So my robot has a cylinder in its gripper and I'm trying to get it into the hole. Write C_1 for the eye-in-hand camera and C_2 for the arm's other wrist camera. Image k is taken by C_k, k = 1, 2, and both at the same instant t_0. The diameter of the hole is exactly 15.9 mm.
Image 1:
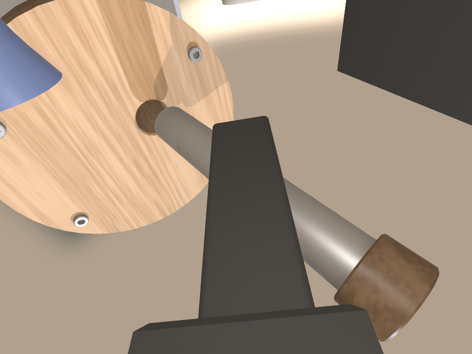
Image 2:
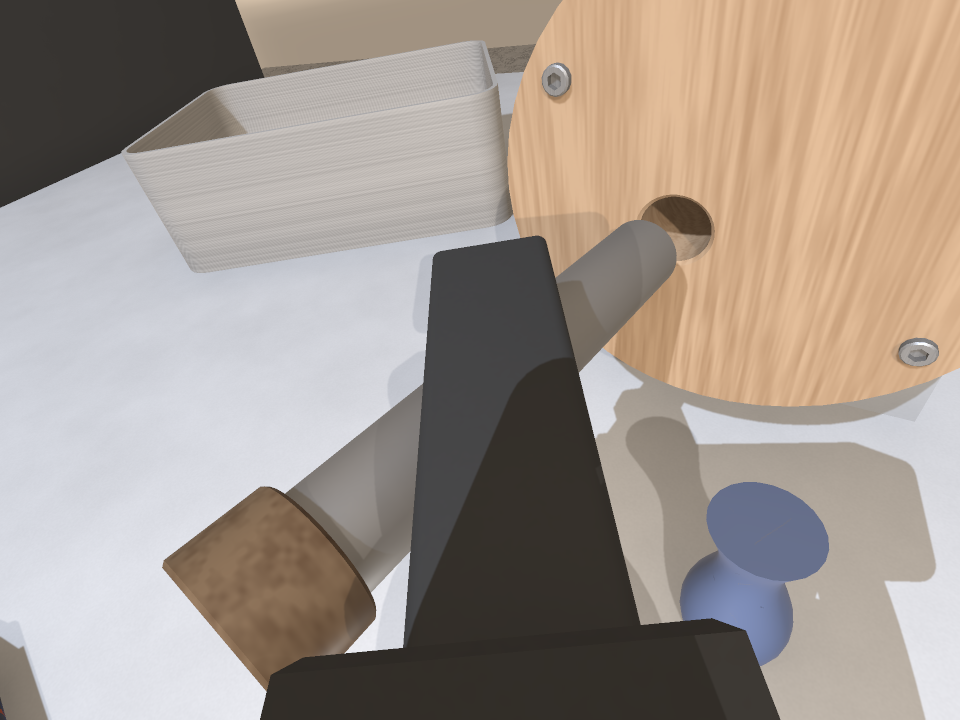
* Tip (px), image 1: (171, 123)
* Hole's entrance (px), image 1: (154, 117)
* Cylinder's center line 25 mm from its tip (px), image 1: (205, 150)
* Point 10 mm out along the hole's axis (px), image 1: (162, 125)
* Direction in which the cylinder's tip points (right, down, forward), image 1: [-0.66, -0.51, 0.54]
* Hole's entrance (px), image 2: (673, 231)
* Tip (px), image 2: (641, 254)
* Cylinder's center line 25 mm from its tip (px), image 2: (583, 307)
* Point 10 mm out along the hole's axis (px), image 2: (659, 253)
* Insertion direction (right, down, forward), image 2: [0.52, -0.62, 0.60]
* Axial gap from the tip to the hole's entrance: 11.4 mm
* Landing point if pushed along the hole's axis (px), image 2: (657, 229)
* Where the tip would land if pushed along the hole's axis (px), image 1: (161, 114)
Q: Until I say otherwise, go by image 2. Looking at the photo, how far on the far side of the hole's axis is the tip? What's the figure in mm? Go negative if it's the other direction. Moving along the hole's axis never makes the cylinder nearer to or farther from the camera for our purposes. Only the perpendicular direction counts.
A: 1.5
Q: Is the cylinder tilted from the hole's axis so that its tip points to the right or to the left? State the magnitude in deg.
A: 8 degrees right
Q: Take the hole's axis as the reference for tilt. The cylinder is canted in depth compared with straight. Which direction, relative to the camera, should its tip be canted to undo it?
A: Toward the camera
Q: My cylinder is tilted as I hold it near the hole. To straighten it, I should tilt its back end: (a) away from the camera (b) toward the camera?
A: a
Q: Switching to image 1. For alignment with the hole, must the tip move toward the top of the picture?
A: No
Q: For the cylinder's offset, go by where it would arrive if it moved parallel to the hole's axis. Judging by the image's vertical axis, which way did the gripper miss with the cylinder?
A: Up
